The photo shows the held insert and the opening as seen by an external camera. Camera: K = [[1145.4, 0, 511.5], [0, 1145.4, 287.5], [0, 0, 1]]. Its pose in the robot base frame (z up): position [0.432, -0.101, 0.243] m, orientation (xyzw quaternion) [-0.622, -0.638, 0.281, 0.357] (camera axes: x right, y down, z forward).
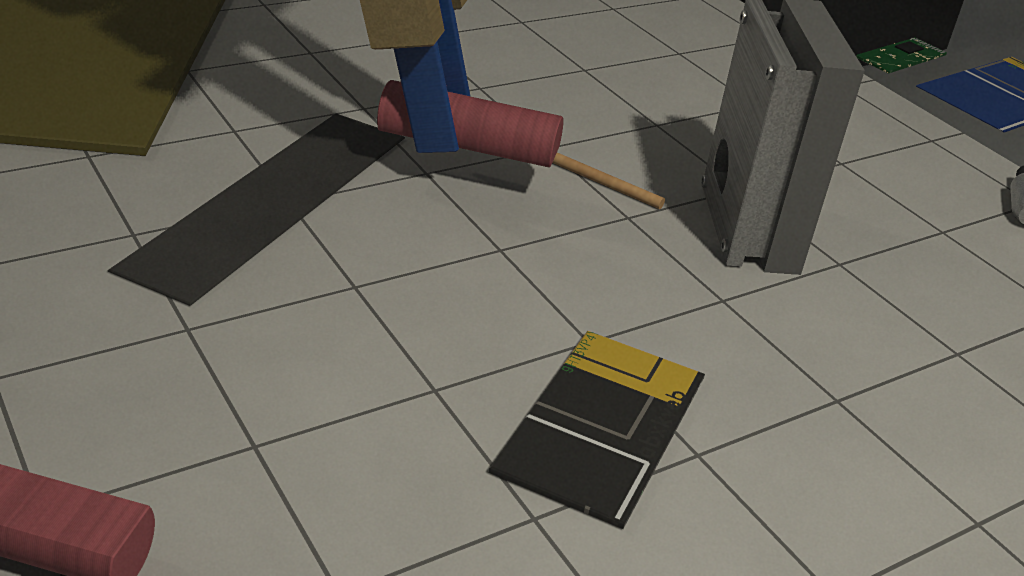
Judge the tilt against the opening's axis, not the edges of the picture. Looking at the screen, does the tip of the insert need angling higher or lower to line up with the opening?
Higher

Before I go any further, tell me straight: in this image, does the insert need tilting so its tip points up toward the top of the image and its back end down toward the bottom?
Yes

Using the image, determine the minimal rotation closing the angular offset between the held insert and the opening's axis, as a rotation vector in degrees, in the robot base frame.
[0, 0, 15]

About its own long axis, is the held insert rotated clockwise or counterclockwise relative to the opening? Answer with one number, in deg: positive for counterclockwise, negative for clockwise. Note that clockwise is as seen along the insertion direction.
0

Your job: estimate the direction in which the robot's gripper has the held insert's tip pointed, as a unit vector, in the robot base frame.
[0.26, 0.97, -0.01]

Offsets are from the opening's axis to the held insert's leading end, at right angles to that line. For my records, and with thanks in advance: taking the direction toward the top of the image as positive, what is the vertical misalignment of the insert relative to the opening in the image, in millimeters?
+4.7 mm

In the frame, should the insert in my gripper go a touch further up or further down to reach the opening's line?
down

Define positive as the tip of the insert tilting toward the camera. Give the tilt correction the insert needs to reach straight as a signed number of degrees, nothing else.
-13

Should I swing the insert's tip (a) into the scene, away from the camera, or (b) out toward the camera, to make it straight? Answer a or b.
a

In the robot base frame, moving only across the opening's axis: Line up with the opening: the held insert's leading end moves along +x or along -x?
+x

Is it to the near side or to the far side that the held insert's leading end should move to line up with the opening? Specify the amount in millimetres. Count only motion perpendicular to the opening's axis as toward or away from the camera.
Far side, 0.4 mm

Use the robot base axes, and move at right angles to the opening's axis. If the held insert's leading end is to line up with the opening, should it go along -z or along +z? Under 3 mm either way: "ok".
-z
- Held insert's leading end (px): (557, 143)
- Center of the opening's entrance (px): (720, 168)
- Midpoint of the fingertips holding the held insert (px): (446, 137)
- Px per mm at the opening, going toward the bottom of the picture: 2.5
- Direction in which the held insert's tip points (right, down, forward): [0.97, 0.23, -0.12]
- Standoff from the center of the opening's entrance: 66.1 mm
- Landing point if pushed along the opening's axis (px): (721, 156)
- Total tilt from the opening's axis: 15°
